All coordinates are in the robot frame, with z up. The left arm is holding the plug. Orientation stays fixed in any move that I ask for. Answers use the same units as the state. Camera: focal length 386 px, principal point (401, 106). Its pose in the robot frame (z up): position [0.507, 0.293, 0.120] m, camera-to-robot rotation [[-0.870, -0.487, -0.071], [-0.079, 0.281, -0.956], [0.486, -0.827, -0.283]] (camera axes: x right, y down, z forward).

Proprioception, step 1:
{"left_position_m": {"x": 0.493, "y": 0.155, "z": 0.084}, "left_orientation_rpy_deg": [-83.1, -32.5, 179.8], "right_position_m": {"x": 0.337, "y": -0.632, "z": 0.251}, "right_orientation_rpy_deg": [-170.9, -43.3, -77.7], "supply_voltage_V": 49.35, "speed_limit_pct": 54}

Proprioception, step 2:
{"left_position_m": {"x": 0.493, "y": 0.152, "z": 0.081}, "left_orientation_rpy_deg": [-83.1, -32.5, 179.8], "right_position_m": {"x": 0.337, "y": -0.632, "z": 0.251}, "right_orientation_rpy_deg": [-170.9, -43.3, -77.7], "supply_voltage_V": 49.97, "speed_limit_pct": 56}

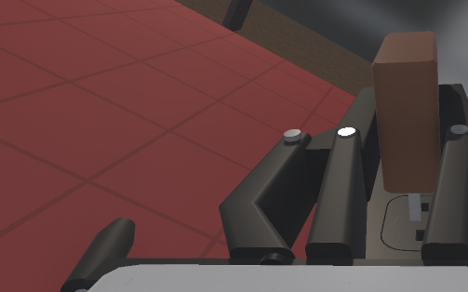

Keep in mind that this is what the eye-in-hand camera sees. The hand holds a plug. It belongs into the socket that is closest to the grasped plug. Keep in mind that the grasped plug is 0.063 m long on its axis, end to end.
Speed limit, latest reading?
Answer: 56%

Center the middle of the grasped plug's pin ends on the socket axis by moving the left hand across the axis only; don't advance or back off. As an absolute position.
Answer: {"x": 0.491, "y": 0.143, "z": 0.082}

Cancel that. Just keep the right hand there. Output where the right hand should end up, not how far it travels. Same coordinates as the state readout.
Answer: {"x": 0.337, "y": -0.632, "z": 0.251}

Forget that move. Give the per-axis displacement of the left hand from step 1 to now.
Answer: {"x": 0.000, "y": -0.003, "z": -0.003}
